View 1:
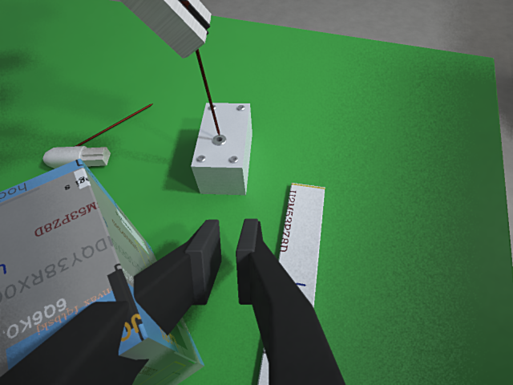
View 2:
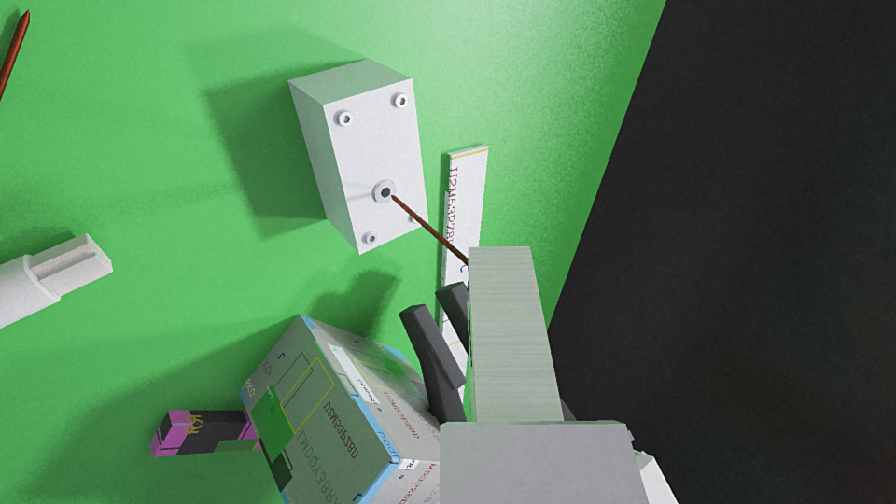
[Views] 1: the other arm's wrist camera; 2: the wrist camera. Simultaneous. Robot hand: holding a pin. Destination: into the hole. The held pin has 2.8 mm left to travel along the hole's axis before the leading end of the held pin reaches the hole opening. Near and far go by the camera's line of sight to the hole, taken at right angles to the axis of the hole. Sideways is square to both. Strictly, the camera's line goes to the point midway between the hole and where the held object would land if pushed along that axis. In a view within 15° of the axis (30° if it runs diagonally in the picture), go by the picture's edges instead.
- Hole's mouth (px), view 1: (219,139)
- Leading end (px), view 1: (219,135)
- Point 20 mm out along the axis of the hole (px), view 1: (214,114)
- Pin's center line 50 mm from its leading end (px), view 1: (199,58)
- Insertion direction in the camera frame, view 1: [0.04, 0.56, 0.83]
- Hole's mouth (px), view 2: (385,192)
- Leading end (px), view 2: (390,194)
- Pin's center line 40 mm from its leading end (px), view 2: (450,247)
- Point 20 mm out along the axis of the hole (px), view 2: (416,217)
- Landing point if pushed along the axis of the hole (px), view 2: (386,191)
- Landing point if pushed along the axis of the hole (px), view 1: (220,139)
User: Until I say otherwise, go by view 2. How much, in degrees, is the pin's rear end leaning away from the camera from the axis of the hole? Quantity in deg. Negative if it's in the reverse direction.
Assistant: -6
